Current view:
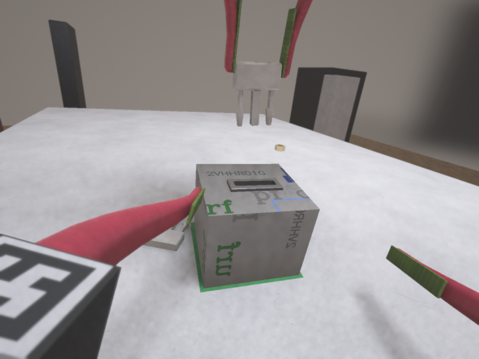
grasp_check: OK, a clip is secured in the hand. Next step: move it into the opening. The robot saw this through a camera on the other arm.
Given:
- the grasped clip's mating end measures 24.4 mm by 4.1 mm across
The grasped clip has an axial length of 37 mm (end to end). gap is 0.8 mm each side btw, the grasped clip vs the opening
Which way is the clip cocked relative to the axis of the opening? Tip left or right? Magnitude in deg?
Right, 4.5°

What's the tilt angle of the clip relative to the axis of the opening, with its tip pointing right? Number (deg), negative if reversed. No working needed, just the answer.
+4.5

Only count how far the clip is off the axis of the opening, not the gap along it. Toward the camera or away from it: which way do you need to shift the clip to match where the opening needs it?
Toward

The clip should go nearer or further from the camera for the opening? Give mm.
Nearer, 27.5 mm.

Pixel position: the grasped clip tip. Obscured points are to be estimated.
[254, 125]

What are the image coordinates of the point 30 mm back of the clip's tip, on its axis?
[257, 75]

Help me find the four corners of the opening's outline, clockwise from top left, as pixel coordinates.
[233, 181], [273, 180], [276, 184], [235, 185]

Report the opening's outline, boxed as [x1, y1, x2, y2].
[233, 180, 276, 185]

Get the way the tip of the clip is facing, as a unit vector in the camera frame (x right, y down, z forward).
[-0.03, 0.88, 0.48]

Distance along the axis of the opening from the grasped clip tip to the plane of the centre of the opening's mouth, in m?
0.0273 m

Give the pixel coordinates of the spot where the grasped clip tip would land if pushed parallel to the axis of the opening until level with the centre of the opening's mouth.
[248, 163]

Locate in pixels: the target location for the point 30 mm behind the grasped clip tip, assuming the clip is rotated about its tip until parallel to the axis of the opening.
[261, 75]
